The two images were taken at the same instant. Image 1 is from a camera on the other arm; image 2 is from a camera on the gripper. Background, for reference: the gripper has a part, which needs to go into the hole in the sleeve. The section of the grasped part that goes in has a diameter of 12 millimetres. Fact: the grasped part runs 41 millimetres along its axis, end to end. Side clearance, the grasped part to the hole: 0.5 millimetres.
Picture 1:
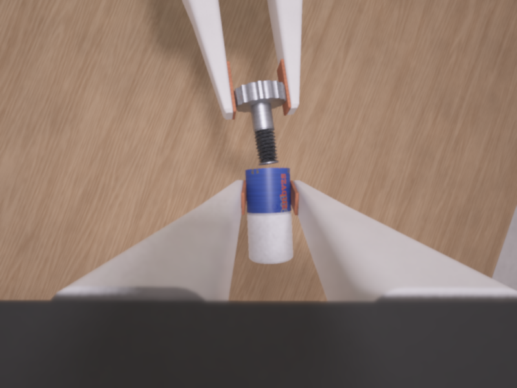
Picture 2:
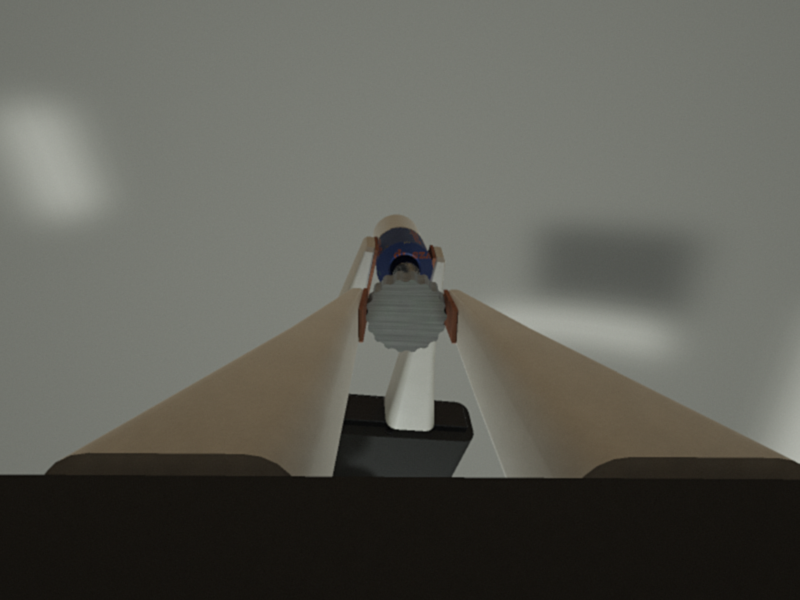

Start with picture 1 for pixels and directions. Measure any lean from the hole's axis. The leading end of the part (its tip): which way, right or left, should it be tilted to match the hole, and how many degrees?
Left, 6°
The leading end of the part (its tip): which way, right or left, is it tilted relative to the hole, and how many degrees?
Right, 6°
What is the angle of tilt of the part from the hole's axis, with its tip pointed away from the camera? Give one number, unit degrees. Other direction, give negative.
2
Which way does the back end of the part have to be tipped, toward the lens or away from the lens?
Away from the lens
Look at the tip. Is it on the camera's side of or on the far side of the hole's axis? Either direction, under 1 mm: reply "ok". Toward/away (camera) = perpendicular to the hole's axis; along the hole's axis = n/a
camera's side
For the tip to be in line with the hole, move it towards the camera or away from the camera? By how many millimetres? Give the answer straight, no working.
away, 1.4 mm
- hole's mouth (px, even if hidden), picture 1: [267, 169]
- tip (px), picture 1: [268, 163]
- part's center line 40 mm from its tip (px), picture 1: [258, 91]
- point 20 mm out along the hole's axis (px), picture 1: [265, 133]
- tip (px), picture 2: [406, 274]
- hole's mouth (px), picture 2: [404, 269]
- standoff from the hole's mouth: 2.9 mm
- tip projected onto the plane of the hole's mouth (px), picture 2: [405, 272]
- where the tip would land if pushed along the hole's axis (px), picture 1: [268, 169]
